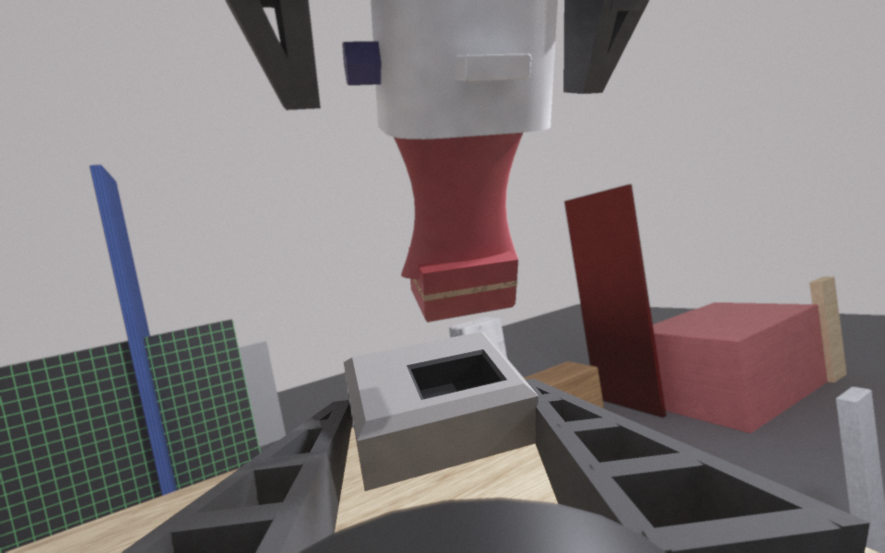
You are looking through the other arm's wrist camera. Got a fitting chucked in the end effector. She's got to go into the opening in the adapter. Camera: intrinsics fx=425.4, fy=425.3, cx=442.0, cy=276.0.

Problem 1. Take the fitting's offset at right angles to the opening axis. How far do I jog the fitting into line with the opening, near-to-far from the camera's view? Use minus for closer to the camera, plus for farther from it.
+6.1 mm
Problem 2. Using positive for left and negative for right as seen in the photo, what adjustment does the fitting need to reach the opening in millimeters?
+2.0 mm
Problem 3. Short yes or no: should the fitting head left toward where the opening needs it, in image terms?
Yes
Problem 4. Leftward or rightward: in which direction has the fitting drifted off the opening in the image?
Rightward
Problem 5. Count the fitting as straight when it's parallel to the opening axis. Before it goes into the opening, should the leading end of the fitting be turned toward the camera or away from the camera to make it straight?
toward
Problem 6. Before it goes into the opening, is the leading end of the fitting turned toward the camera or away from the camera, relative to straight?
away
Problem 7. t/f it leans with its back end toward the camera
true
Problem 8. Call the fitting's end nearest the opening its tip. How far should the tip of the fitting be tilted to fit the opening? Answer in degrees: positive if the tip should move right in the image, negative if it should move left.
+2°
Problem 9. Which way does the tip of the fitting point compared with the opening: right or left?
Left
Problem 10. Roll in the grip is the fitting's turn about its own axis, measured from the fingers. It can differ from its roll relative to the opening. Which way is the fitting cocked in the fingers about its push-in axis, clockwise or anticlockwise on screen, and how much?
clockwise, 7°
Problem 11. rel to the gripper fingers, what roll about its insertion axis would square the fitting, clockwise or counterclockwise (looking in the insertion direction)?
counterclockwise
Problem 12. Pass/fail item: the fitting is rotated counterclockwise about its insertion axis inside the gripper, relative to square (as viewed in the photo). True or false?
False
